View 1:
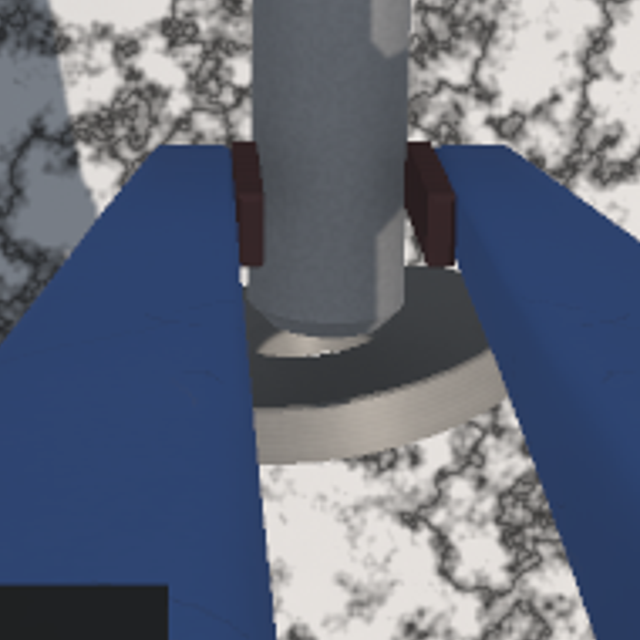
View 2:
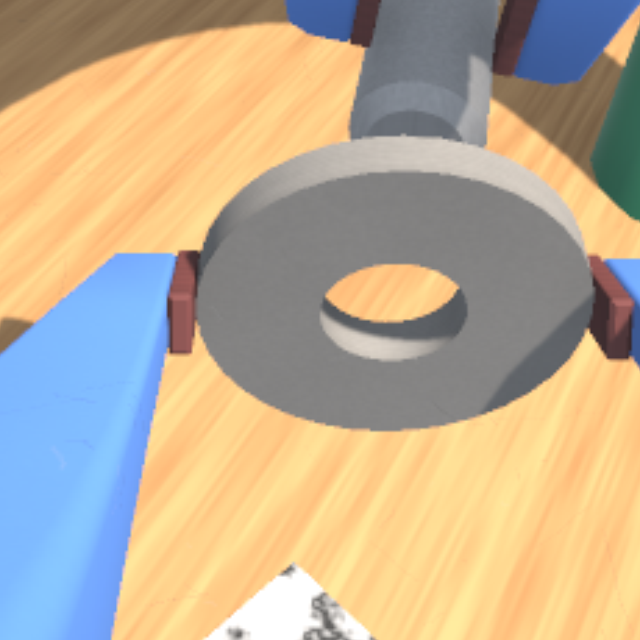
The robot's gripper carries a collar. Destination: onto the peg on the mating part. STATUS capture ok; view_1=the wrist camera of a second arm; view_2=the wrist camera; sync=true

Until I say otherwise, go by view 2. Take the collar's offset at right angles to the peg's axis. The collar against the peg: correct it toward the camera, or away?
toward the camera
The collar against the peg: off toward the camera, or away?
away
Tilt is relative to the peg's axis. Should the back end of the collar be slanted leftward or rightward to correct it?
It should be slanted leftward.
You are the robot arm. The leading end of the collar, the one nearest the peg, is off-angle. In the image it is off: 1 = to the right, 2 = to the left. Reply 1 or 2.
2
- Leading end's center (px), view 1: (317, 328)
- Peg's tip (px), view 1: (324, 319)
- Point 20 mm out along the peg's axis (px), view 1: (320, 531)
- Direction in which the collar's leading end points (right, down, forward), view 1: [-0.17, -0.98, -0.07]
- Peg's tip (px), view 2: (414, 148)
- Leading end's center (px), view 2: (390, 275)
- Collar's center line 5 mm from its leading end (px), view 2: (393, 313)
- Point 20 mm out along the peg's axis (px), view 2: (391, 296)
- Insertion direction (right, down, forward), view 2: [0.19, -0.61, 0.77]
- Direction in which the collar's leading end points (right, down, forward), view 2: [0.01, -0.63, 0.77]
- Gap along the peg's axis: 5.3 mm
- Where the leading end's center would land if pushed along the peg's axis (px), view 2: (396, 239)
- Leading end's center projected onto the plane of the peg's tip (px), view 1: (318, 277)
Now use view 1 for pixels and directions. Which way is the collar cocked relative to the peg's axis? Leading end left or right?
Left
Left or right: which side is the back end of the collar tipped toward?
Right
